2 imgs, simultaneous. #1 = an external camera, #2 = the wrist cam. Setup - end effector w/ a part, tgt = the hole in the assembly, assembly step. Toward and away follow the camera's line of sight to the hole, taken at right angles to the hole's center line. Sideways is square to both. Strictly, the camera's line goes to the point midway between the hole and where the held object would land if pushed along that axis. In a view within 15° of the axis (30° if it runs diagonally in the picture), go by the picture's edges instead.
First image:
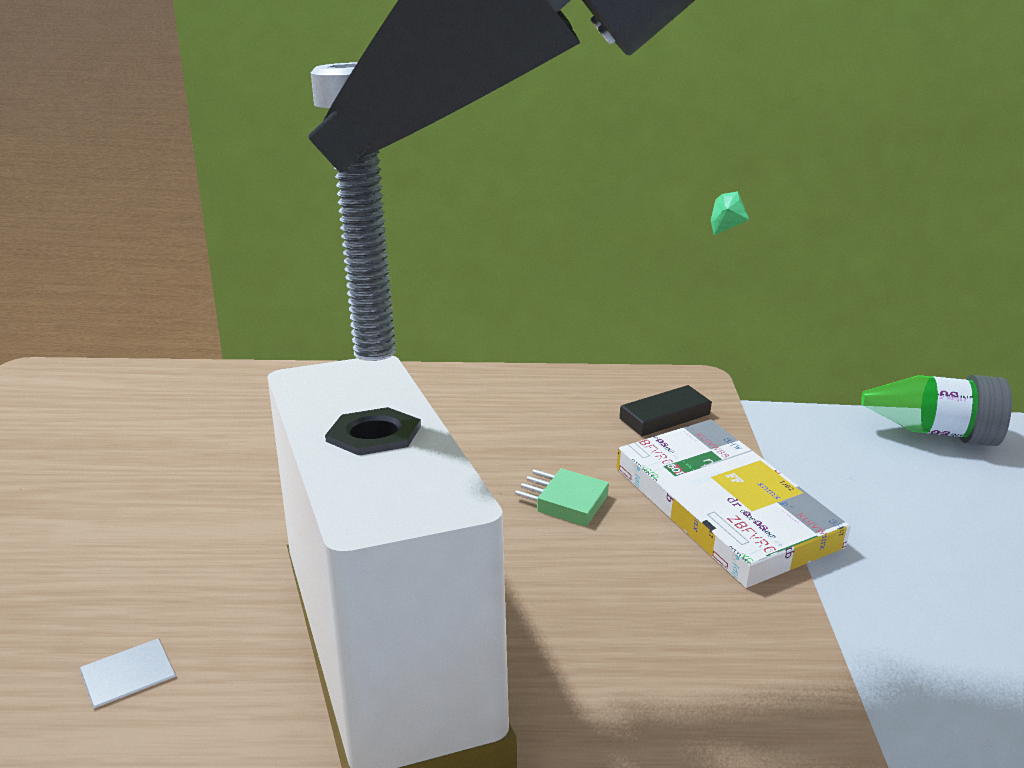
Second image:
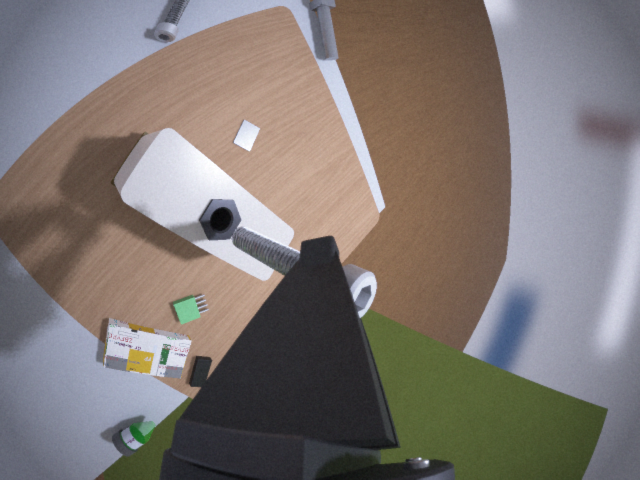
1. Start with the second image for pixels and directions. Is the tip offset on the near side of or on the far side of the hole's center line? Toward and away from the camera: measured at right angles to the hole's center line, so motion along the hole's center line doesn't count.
far side
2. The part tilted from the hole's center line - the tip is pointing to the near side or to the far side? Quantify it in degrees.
0°
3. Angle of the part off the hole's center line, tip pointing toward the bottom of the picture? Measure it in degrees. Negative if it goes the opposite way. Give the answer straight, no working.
1
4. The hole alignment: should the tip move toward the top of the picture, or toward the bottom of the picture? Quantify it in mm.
up, 3.1 mm
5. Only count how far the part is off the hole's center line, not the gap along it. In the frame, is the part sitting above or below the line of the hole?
Below
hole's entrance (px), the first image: (373, 426)
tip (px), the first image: (375, 353)
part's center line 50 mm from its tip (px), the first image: (358, 172)
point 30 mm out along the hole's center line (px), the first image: (365, 325)
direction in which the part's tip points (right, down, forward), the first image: [0.03, 0.92, 0.39]
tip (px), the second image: (240, 237)
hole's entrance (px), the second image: (221, 220)
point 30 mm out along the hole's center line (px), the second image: (248, 234)
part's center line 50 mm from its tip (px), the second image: (307, 271)
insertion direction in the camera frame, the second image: [-0.73, -0.28, 0.63]
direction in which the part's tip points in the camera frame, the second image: [-0.74, -0.27, 0.62]
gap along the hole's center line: 20.2 mm
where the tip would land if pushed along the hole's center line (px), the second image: (223, 227)
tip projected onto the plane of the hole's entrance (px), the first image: (380, 420)
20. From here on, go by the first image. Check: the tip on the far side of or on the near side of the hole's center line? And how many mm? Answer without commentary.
far side, 4.0 mm
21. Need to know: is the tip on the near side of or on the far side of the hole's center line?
far side
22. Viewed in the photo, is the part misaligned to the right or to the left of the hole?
Right
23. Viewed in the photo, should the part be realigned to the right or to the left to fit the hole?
Left
